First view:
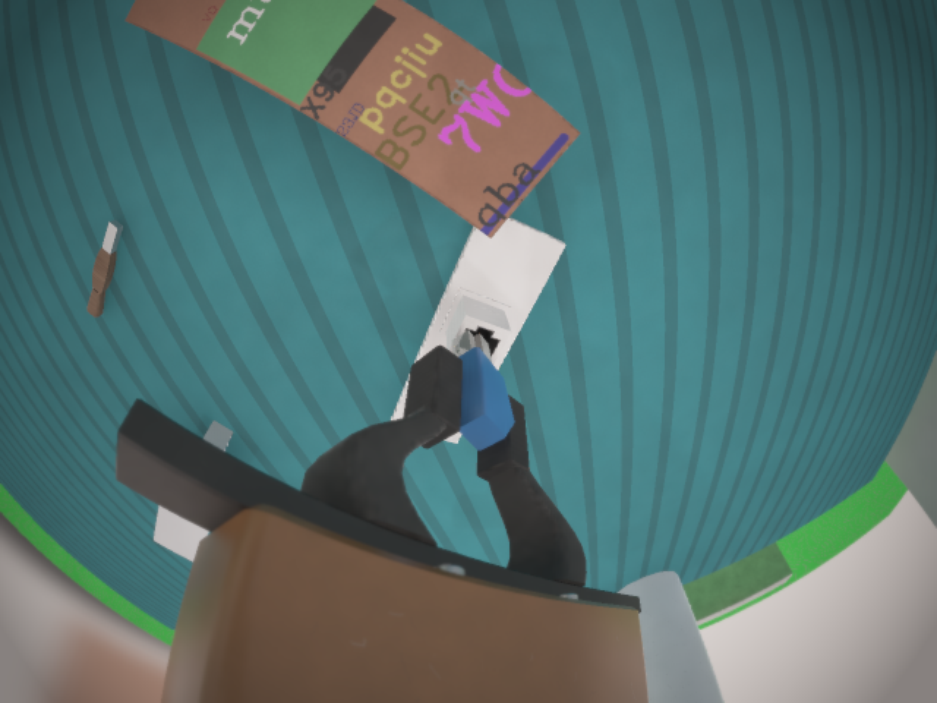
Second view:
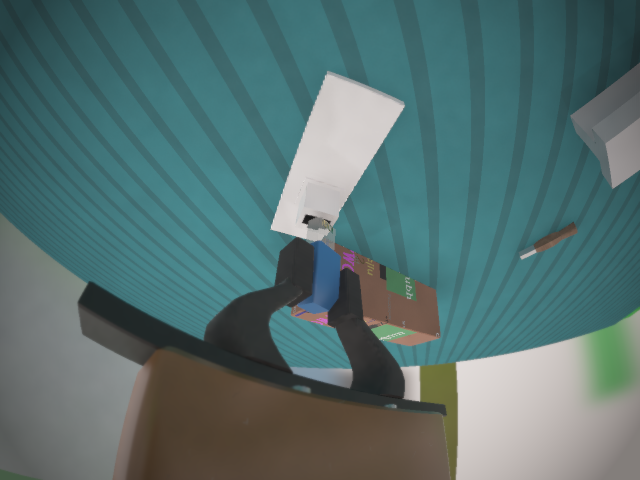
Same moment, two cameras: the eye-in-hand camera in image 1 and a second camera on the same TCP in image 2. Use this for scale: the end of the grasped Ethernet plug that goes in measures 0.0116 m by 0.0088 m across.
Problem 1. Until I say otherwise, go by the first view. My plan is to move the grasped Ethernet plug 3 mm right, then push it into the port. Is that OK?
Not yet. Turn the grasped Ethernet plug 32° counterclockwise, as seen from its tail end. Then make that move, and push it straight in.
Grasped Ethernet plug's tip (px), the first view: (469, 347)
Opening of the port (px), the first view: (479, 343)
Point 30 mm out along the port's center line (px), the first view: (489, 400)
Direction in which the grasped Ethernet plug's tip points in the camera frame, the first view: [-0.07, -0.52, 0.85]
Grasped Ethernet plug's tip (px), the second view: (322, 224)
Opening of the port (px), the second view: (315, 222)
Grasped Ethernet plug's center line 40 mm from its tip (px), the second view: (313, 306)
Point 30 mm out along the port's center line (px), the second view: (308, 279)
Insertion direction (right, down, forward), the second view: [0.09, -0.81, 0.58]
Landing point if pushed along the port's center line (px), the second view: (322, 221)
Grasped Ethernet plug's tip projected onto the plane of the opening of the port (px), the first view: (469, 344)
